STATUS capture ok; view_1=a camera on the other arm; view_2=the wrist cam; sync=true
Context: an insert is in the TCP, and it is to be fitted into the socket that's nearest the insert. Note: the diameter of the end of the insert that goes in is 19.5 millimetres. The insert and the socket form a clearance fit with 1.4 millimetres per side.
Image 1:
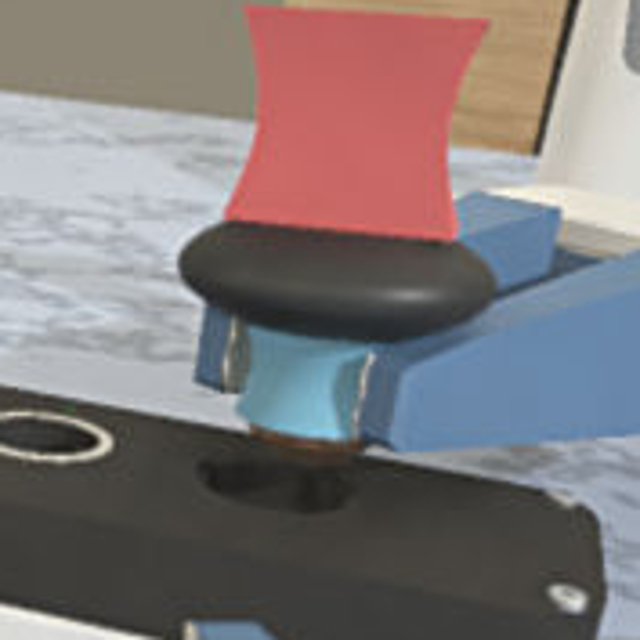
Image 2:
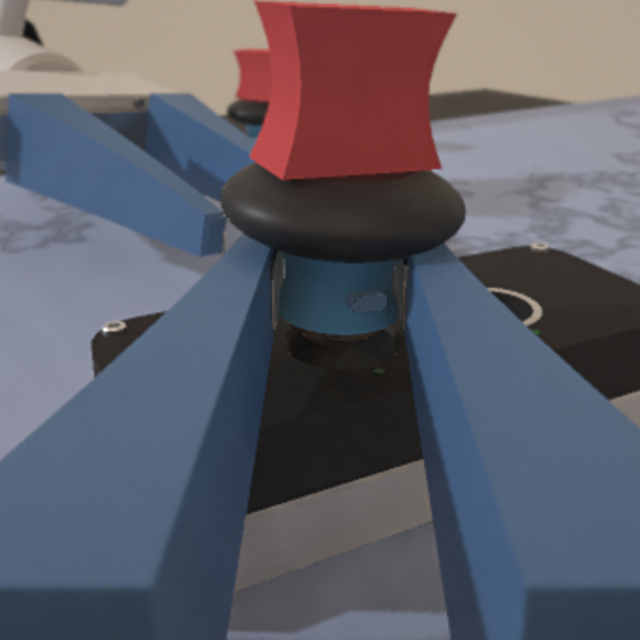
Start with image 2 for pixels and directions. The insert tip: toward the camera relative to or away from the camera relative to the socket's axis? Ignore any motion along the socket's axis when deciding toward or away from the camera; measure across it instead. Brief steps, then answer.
Image 2: lower end at (334, 334), socket at (343, 340)
Image 1: lower end at (310, 454), socket at (275, 482)
Let g be the gap along the axis, d the offset away from image 2's camera, and s the offset to the right in image 2
s ≈ -1.7 mm
In image 2 it looks 1.1 mm out along the axis: 0.9 g + 0.44 d = 1.1
In image 1 it looks 5.0 mm out along the axis: 0.95 g - 0.27 d + 0.17 s = 5.0
Solving: g = 4.0 mm, d = -5.6 mm
=> toward

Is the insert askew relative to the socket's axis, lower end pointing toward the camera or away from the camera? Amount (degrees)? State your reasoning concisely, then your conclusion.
If it were straight, the insert would be seen about 64° from end-on
It's seen about 64° from end-on
Its top leans 64 - 64 = 0°
=> 0°

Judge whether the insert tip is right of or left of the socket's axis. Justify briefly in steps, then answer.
Lower end at (334, 334), socket at (343, 340)
Gap along the axis ≈ 4.0 mm
Pushed straight in, it lands at (334, 352)
Its miss has a component of 8.4 px left
Scale that way ≈ 5.0 px/mm
Offset = 8.4 / 5.0 = 1.7 mm
=> left

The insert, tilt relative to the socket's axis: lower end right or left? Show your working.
Lower end at (334, 334)
50 mm back along its center line: (351, 77)
If it were straight, that would be at (334, 76)
The difference has a component of 16.4 px right
At about 5.62 px/mm, that's 16.4 / 5.62 = 2.9 mm
Its top leans asin(2.9 / 50) = 3° that way, so its lower end points left
=> left
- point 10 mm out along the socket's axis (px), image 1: (286, 418)
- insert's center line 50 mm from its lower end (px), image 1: (356, 106)
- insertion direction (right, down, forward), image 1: [-0.10, 0.92, 0.39]
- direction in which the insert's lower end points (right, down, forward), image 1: [-0.06, 0.94, 0.35]
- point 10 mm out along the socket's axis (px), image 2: (343, 294)
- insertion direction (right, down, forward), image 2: [0.00, 0.97, 0.26]
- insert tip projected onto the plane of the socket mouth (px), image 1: (305, 479)

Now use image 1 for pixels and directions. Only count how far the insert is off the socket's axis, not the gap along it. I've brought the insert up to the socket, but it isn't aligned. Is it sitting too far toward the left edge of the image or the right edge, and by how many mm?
The right edge, 4.3 mm

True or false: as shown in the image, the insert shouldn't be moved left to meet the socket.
False

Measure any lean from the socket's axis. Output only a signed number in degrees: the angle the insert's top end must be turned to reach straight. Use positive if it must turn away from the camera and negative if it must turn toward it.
-2

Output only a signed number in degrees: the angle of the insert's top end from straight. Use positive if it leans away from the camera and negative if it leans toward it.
2
